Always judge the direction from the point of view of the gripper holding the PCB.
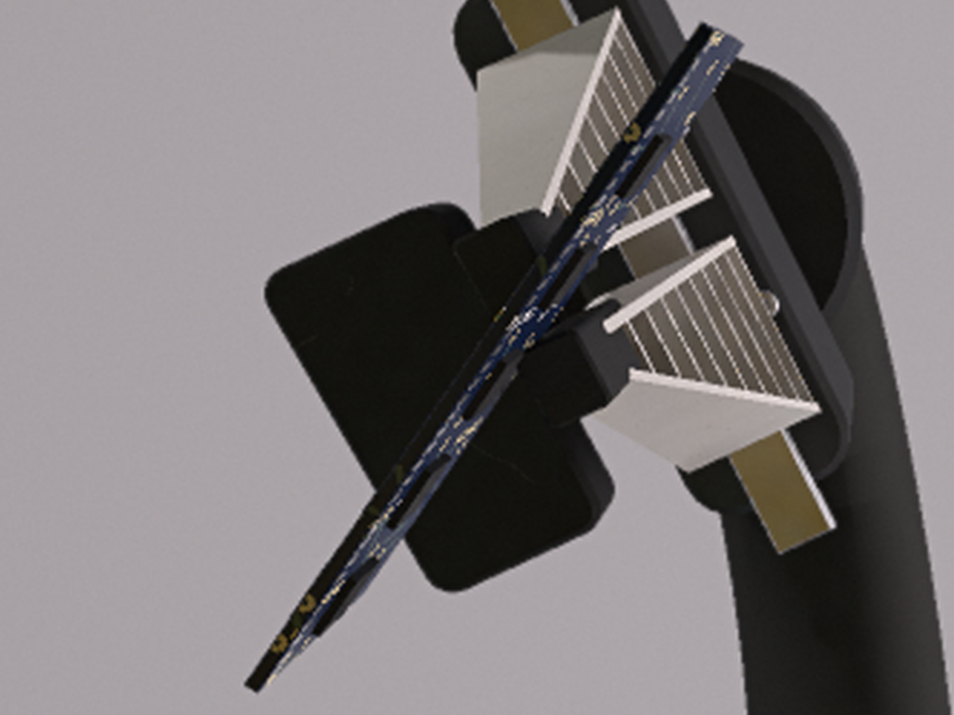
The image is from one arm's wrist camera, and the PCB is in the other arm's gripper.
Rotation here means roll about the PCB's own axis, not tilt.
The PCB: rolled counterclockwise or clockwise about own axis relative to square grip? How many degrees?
clockwise, 29°
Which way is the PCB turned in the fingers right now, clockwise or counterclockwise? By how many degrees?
clockwise, 29°
